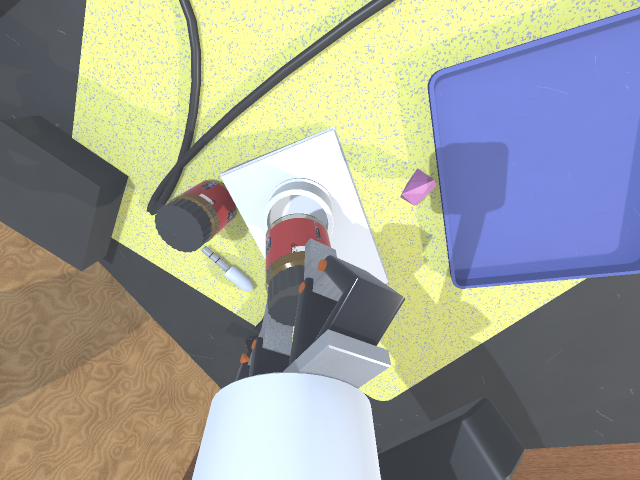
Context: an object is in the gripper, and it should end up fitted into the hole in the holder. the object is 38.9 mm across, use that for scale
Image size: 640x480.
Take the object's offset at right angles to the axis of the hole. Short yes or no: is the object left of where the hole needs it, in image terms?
No
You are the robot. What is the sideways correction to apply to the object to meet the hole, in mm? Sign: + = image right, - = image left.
-1.3 mm
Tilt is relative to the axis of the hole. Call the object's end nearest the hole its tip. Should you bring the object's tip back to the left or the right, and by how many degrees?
The right, 13.6°
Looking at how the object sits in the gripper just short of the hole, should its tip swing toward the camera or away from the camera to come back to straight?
Its tip should swing 15.2° away from the camera.
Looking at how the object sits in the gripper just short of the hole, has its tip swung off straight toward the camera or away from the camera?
Its tip has swung 15.2° toward the camera.
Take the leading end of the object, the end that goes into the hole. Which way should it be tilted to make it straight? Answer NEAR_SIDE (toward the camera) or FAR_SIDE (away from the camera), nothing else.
FAR_SIDE
